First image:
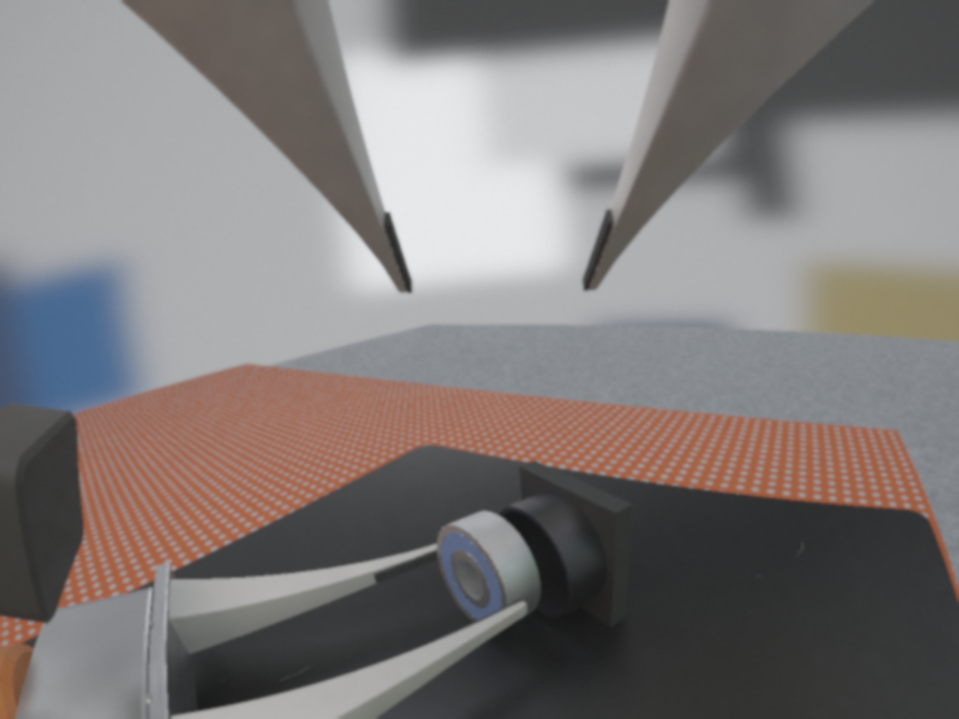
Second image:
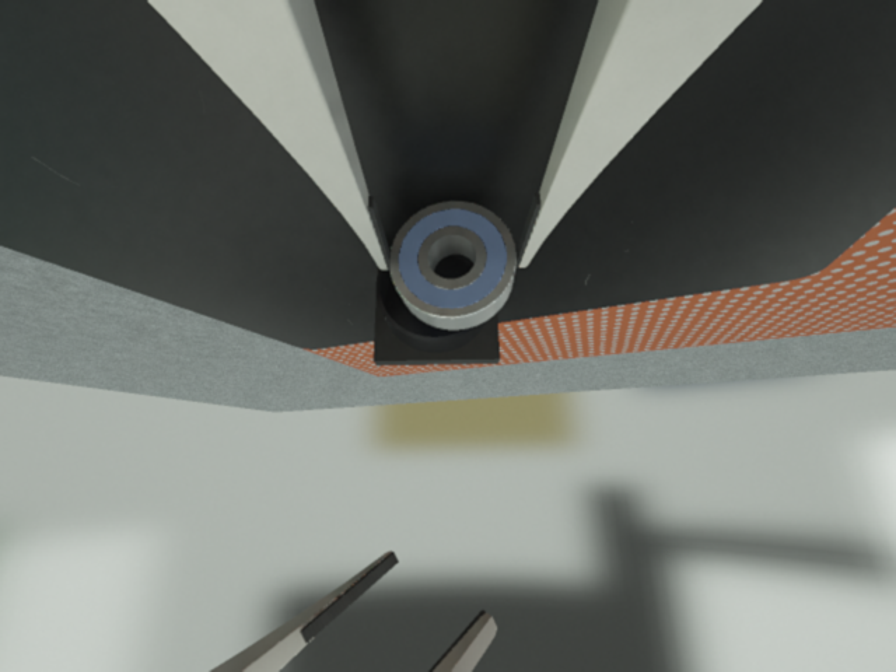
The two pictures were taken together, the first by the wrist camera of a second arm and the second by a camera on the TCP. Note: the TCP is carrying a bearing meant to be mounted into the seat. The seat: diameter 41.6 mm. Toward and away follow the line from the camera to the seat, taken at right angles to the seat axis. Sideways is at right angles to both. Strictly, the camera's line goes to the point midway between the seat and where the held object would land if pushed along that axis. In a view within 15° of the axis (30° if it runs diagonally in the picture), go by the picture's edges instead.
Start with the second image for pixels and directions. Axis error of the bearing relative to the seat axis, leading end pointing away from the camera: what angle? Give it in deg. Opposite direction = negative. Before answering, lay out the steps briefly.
Leading end at (455, 274)
10 mm back along its center line: (452, 261)
If it were straight, that would be at (455, 260)
The difference has a component of 1.5 px nearer to the camera
At about 2.69 px/mm, that's 1.5 / 2.69 = 0.6 mm
Its rear end leans asin(0.6 / 10) = 3° that way, so its leading end points further from the camera
Final answer: 3
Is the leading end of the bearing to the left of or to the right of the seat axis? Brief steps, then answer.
Leading end at (455, 274), seat at (434, 284)
Gap along the axis ≈ 7.6 mm
Pushed straight in, it lands at (454, 283)
Its miss has a component of 19.9 px to the right
Scale that way ≈ 2.66 px/mm
Offset = 19.9 / 2.66 = 7.5 mm
Final answer: Right
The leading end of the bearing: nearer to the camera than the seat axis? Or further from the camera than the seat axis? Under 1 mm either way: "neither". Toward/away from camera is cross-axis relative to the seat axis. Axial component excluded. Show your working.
The second image: leading end at (455, 274), seat at (434, 284)
The first image: leading end at (500, 564), seat at (529, 564)
Let g be the gap along the axis, d the offset away from the second image's camera, and s the offset to the right in the second image
s ≈ 7.5 mm
In the second image it looks 3.1 mm out along the axis: 0.43 g + 0.9 d - 0.05 s = 3.1
In the first image it looks 9.4 mm out along the axis: 0.89 g + 0.31 d + 0.34 s = 9.4
Solving: g = 7.6 mm, d = 0.2 mm
Final answer: neither
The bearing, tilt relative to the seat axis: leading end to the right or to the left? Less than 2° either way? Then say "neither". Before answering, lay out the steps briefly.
Leading end at (455, 274)
10 mm back along its center line: (452, 261)
If it were straight, that would be at (455, 260)
The difference has a component of 2.8 px to the left
At about 3.01 px/mm, that's 2.8 / 3.01 = 0.9 mm
Its rear end leans asin(0.9 / 10) = 5° that way, so its leading end points to the right
Final answer: Right
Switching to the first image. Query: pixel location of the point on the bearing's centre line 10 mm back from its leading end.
(478, 575)
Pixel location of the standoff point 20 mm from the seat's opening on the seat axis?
(482, 587)
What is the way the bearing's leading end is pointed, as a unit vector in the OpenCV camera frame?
[0.78, -0.16, 0.60]
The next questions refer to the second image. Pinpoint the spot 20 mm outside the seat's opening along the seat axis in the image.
(432, 257)
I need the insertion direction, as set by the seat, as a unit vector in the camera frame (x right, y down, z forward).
[0.00, 0.31, 0.95]
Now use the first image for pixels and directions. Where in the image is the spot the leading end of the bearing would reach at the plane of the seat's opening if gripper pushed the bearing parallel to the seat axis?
(517, 556)
